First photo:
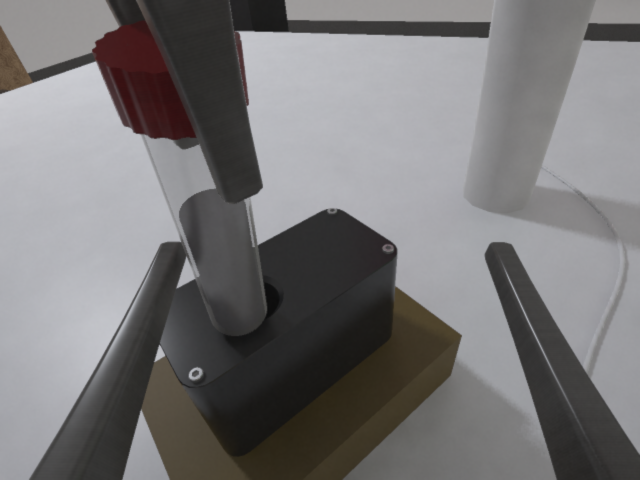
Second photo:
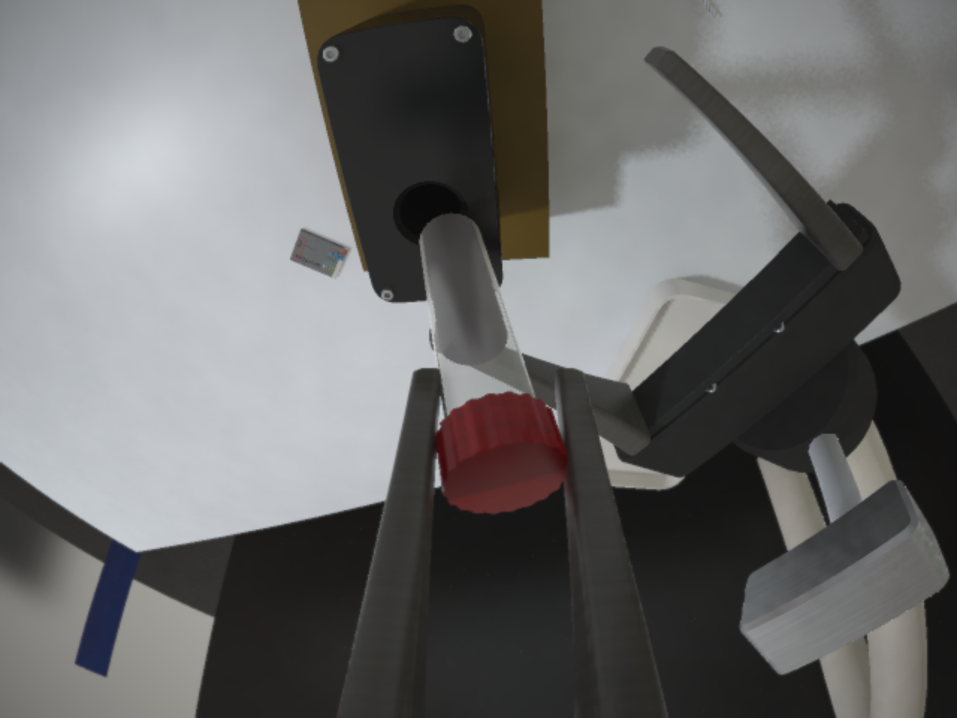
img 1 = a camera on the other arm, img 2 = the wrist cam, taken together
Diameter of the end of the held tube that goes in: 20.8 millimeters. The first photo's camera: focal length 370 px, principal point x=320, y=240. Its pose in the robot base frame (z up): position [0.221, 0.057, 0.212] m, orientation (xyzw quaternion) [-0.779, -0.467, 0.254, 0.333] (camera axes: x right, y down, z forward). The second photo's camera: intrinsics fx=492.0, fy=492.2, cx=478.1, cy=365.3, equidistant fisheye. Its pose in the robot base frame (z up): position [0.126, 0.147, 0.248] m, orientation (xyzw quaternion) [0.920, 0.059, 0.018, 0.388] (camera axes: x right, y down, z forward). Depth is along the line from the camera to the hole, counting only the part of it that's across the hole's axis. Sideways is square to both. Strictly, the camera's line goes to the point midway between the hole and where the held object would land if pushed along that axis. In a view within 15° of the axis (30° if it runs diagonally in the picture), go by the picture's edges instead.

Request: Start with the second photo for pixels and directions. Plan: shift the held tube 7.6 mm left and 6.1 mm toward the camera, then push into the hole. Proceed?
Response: No. Tilt the held tube's rear end 10° left and 3° away from the camera, pivoting on its leading end. Then make that move, and push it straight in.

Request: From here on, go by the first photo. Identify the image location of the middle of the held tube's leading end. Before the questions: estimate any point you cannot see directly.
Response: x=239, y=311

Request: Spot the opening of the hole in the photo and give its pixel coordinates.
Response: x=251, y=298

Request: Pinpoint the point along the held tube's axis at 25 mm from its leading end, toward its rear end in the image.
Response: x=228, y=271

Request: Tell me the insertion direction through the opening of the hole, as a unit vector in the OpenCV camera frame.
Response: [0.08, 0.76, 0.65]

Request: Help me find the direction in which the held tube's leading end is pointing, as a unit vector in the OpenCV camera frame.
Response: [-0.03, 0.66, 0.75]

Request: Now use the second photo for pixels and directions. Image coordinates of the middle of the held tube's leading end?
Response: x=450, y=239

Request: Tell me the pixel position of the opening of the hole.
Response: x=430, y=215

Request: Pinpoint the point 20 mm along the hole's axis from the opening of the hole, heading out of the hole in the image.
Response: x=424, y=246

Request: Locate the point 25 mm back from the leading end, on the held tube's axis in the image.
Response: x=459, y=280

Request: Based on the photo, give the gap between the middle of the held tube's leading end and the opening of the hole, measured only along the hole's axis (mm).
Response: 3.6

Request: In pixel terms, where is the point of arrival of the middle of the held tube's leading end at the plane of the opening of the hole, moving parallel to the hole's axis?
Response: x=450, y=234

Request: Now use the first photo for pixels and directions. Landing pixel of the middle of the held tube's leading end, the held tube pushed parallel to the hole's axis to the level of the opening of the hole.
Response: x=241, y=317
